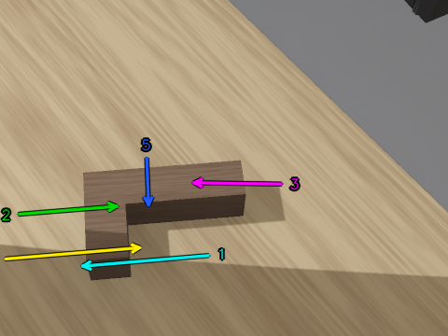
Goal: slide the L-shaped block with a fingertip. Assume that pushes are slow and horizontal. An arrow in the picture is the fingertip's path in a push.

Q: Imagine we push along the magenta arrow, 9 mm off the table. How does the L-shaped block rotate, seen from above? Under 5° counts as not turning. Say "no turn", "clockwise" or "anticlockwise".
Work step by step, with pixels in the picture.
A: The push goes from [281, 184] to [194, 182].
In the picture, it goes mostly left.
The center of mass is at [149, 207].
The push's line passes above the center of mass.
Pushing left, above the center of mass, turns it counterclockwise.
Answer: anticlockwise
